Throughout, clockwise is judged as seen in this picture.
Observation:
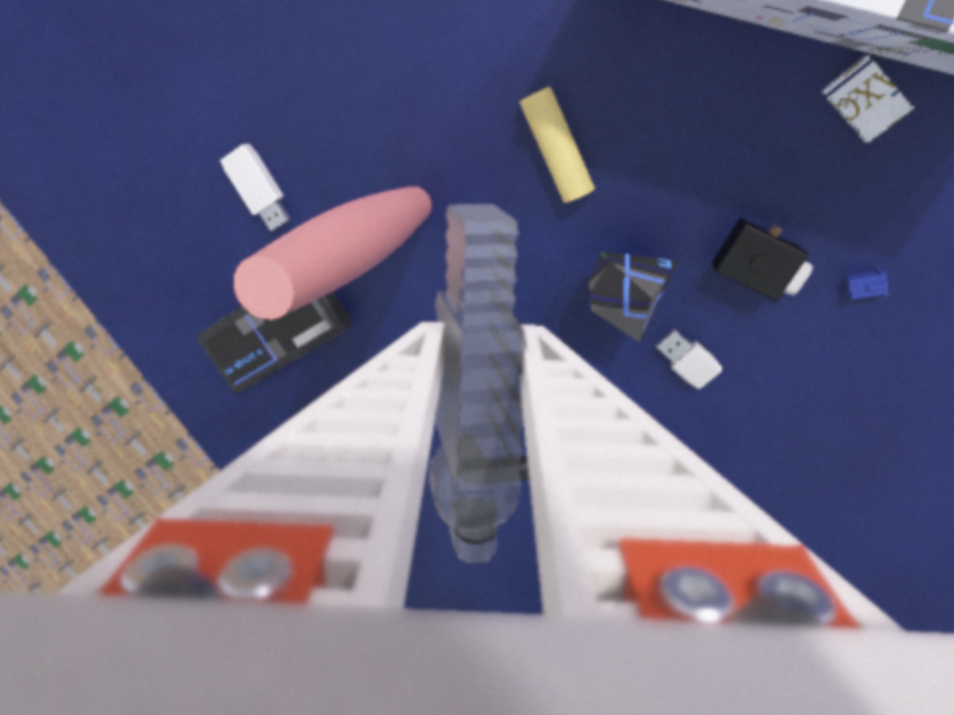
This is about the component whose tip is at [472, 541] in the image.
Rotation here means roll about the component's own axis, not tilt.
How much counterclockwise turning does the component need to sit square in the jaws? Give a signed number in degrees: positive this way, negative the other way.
-14
